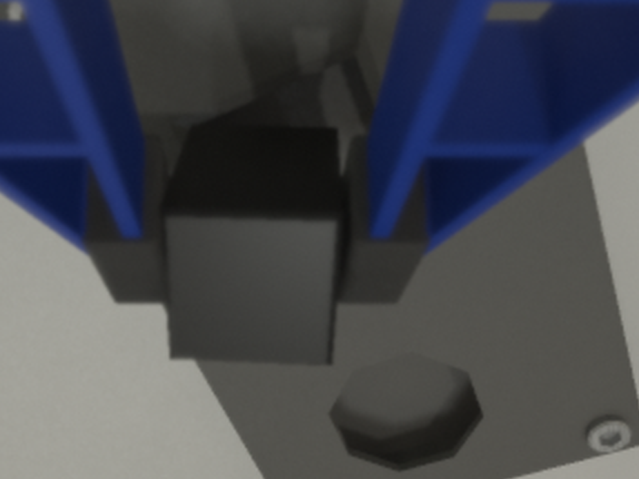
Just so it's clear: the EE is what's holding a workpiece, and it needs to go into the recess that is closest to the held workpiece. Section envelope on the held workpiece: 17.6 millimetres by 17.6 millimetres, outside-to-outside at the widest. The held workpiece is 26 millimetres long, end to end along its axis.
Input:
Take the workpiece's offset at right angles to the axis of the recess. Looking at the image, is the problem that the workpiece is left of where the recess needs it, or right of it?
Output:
It's left of it.
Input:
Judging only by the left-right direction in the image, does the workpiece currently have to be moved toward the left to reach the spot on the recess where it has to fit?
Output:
No
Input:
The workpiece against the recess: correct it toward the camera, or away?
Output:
toward the camera
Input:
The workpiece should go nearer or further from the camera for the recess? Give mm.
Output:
Nearer, 1 mm.
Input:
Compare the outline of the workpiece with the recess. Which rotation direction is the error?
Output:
Clockwise
